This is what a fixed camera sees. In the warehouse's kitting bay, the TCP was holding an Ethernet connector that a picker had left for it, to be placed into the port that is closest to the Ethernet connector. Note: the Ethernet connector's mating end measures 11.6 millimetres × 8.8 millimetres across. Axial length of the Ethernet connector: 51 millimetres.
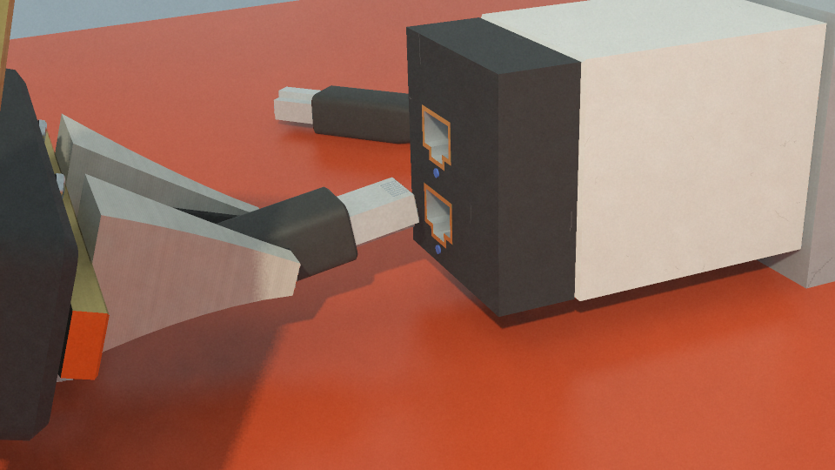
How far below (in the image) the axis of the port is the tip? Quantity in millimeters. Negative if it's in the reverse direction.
-4
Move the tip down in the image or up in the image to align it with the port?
Down
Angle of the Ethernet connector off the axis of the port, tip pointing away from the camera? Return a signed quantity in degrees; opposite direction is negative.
-4
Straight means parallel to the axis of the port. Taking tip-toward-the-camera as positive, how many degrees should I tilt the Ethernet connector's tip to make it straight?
-4 degrees
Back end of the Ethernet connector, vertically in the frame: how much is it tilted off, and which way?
9°, down
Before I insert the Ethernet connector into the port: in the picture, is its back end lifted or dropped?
Dropped
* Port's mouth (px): [438, 213]
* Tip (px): [406, 199]
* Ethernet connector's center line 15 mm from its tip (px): [341, 222]
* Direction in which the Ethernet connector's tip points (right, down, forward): [0.90, -0.33, 0.29]
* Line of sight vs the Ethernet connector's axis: 73 degrees
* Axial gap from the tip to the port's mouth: 7 mm
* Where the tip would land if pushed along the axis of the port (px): [437, 193]
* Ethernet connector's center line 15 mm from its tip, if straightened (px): [340, 211]
